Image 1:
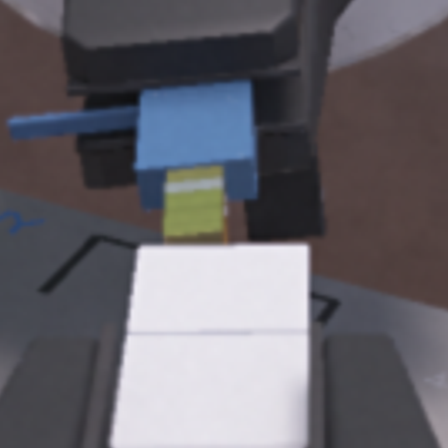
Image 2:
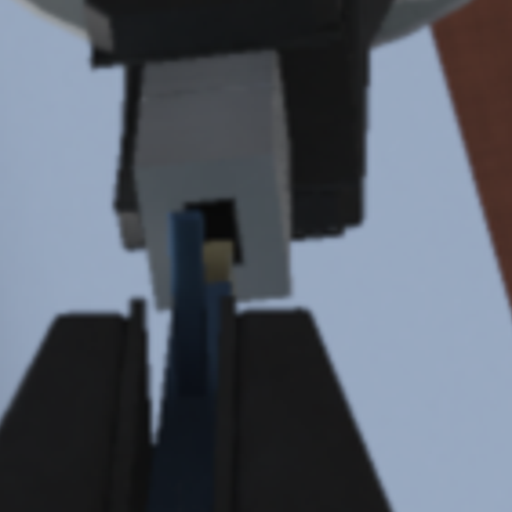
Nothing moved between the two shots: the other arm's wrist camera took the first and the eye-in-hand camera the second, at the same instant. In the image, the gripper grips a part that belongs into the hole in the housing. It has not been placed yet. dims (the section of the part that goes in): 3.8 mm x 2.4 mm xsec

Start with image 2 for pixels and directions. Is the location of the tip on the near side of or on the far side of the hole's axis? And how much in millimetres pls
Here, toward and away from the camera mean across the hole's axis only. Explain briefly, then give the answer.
Image 2: tip at (212, 270), hole at (213, 233)
Image 1: tip at (195, 249), hole at (225, 310)
Let g be the gap along the axis, d the offset away from image 2's camera, and s the offset to the right in image 2
s ≈ 0.0 mm
In image 2 it looks 2.1 mm out along the axis: 0.43 g + 0.9 d = 2.1
In image 1 it looks -2.1 mm across the axis (right is positive): 0.97 d + 0.24 s = -2.1
Solving: g = 9.4 mm, d = -2.2 mm
=> 2.2 mm to the near side
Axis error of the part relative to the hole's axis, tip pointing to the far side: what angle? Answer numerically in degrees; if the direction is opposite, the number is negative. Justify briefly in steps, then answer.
If it were straight, the part would be seen about 27° from end-on
It's seen about 25° from end-on
Its back end leans 27 - 25 = 2° to the near side, so its tip points to the far side
=> 2
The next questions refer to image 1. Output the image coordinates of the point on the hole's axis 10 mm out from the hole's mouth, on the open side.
(230, 239)
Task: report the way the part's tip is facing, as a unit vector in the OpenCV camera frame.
[0.07, 0.45, -0.89]
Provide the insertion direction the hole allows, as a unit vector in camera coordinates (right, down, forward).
[0.04, 0.44, -0.90]
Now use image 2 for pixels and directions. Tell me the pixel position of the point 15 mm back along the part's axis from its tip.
(202, 390)
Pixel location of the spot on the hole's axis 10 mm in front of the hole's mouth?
(210, 308)
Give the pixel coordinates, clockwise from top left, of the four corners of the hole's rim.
(185, 205), (232, 200), (241, 262), (194, 267)
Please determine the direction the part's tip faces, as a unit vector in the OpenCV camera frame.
[0.00, -0.43, 0.90]
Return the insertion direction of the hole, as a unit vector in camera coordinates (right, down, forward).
[-0.02, -0.45, 0.89]
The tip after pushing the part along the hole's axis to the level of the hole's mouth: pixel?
(215, 201)
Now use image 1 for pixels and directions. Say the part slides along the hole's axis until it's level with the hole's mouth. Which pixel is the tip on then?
(189, 316)
